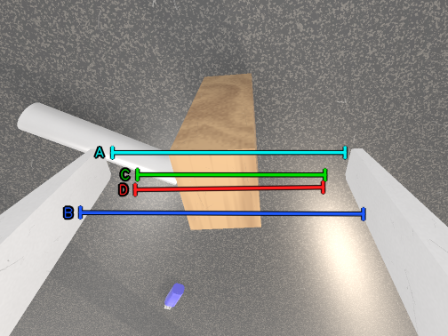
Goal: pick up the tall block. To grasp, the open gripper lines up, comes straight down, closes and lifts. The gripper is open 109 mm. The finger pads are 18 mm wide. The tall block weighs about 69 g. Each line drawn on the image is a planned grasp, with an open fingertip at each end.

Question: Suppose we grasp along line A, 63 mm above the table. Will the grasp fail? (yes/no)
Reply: no
